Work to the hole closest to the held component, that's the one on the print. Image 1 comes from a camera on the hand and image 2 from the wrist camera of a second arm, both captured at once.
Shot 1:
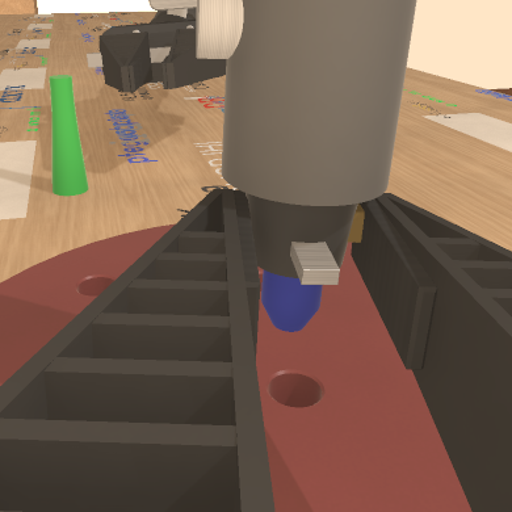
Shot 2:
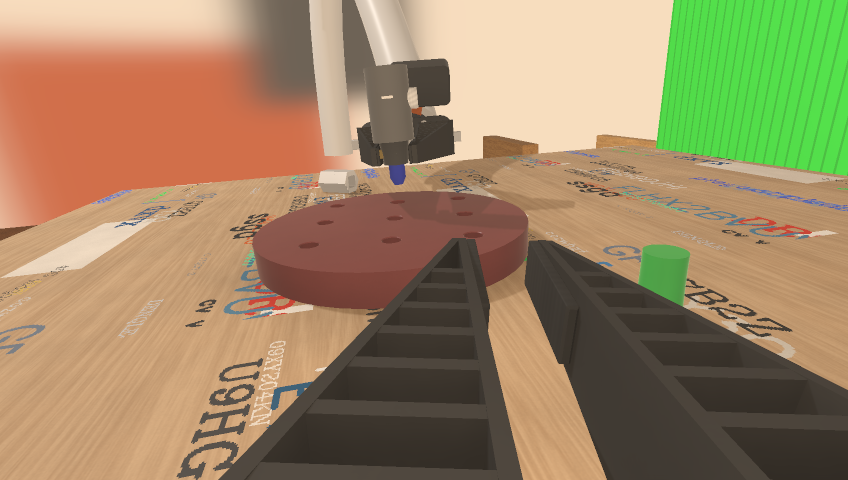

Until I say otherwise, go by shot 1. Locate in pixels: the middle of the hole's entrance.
[295, 387]

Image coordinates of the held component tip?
[288, 322]

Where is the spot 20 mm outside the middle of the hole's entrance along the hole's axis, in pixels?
[299, 306]

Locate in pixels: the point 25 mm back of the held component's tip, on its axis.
[300, 198]

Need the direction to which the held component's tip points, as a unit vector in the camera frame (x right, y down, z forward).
[-0.03, 0.93, 0.37]

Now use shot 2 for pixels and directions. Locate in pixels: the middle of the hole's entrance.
[395, 217]

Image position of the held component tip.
[398, 184]

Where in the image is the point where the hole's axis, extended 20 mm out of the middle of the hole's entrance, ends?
[392, 189]

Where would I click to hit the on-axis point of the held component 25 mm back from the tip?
[394, 147]

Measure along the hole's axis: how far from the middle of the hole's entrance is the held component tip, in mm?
22 mm

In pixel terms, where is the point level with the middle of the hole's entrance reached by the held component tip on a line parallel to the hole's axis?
[401, 214]

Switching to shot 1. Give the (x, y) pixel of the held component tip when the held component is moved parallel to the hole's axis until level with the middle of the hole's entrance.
[283, 415]

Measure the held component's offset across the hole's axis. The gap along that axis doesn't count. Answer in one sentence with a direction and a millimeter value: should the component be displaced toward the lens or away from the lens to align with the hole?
It should be displaced 9 mm away from the lens.

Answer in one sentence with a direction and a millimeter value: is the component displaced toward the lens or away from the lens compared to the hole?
It is displaced 9 mm toward the lens.

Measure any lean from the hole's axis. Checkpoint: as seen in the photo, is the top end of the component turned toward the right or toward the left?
right

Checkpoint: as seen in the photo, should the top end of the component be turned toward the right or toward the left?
left

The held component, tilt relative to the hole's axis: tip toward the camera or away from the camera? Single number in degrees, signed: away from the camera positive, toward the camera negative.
1

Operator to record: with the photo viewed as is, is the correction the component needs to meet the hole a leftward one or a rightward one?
Rightward

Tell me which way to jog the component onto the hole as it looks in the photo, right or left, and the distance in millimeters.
Right, 2 millimeters

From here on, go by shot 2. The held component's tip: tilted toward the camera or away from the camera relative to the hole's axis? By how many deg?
1° toward
